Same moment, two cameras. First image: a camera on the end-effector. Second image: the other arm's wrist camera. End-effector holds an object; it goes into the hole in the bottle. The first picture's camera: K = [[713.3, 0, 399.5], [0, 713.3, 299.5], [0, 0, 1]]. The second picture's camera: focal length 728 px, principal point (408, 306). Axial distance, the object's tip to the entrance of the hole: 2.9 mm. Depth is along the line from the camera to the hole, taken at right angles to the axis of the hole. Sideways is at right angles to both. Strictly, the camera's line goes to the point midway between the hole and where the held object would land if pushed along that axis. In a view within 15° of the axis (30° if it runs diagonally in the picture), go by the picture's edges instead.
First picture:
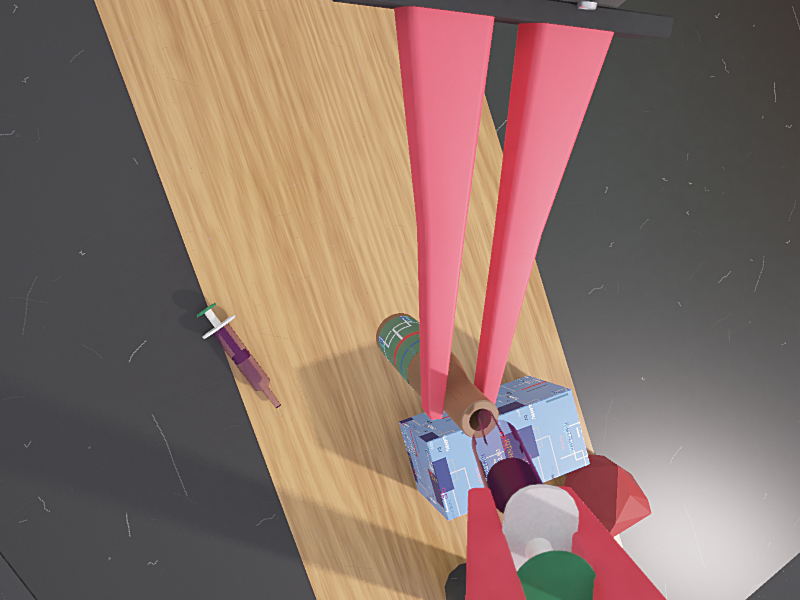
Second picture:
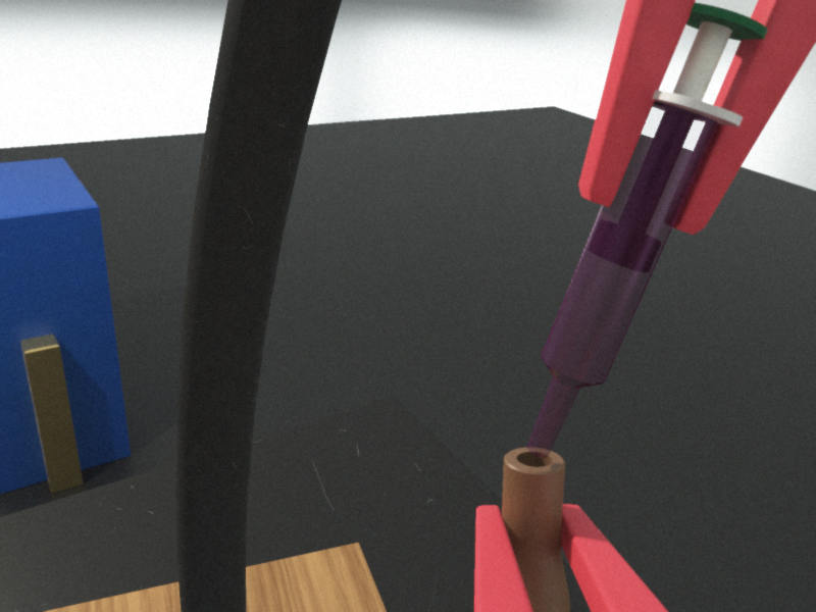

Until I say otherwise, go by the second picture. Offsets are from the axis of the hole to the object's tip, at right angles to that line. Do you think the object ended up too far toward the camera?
Yes
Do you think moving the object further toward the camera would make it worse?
Yes
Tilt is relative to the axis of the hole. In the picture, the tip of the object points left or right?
left
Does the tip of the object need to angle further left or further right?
Further right
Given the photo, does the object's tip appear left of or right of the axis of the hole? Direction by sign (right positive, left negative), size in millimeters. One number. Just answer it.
0.6
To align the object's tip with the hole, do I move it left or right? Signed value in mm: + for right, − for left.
-0.6
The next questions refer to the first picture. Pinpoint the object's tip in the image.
(485, 416)
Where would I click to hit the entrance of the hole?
(480, 419)
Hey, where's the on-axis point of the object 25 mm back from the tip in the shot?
(498, 450)
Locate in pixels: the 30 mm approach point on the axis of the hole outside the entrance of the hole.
(527, 468)
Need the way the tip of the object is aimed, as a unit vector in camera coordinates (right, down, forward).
[-0.03, -0.21, 0.98]
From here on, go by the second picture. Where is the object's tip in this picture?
(537, 451)
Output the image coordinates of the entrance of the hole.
(534, 459)
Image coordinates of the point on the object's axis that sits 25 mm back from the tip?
(582, 344)
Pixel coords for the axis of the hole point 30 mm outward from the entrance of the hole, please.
(540, 322)
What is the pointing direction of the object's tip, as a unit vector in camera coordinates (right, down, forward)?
[-0.31, 0.91, 0.28]
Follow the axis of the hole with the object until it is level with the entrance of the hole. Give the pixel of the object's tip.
(536, 464)
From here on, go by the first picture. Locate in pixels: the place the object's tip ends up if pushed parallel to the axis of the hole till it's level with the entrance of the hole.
(481, 412)
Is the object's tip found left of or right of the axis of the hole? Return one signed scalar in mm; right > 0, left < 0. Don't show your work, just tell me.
1.9
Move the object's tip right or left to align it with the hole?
left
